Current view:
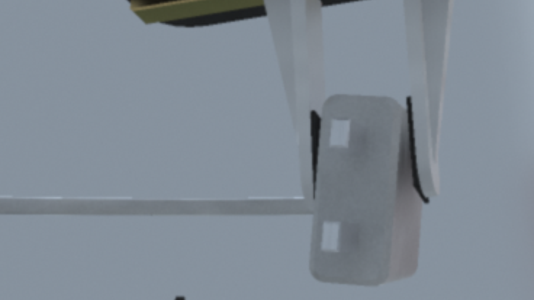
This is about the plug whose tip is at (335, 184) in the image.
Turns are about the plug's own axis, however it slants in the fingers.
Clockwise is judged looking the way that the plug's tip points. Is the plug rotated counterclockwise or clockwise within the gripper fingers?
counterclockwise
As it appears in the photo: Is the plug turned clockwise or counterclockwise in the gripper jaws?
clockwise
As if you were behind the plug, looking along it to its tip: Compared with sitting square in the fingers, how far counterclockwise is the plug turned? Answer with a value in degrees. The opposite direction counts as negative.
11.4
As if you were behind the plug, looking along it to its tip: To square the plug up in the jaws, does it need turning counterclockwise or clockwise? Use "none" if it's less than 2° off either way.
clockwise
